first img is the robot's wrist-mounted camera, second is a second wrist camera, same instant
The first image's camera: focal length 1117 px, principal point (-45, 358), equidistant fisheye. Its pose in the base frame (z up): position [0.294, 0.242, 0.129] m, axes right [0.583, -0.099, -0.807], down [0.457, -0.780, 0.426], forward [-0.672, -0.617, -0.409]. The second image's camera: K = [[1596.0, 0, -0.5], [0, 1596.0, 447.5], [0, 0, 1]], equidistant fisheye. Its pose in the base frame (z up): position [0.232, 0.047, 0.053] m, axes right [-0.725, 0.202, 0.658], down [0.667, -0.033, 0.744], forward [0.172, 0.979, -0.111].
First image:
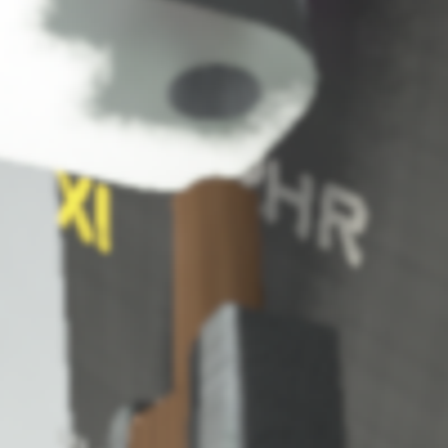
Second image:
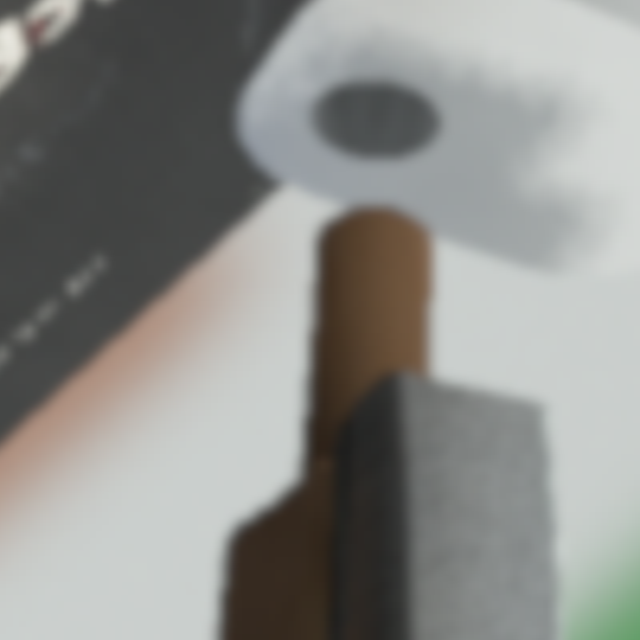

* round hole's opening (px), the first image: (214, 93)
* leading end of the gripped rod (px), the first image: (215, 188)
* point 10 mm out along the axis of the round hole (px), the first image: (219, 163)
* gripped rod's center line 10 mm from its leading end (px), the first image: (218, 267)
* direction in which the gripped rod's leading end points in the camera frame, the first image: [0.07, -0.93, 0.35]
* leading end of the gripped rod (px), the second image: (375, 228)
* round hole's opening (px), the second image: (375, 121)
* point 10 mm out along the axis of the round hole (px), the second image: (370, 216)
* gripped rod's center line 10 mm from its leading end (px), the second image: (370, 331)
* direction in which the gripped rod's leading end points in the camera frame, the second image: [0.16, -0.88, 0.45]
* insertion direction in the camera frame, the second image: [0.17, -0.90, 0.41]
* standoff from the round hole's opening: 12.2 mm
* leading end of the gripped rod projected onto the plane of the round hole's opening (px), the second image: (381, 109)
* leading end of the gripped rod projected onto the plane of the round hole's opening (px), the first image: (209, 102)
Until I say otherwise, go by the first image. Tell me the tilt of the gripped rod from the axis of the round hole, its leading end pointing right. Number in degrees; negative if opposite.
1.2
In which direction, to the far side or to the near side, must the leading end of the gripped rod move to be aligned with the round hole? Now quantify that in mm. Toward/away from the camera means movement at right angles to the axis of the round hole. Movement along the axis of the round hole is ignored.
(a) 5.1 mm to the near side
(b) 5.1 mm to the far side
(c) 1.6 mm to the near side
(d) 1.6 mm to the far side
c
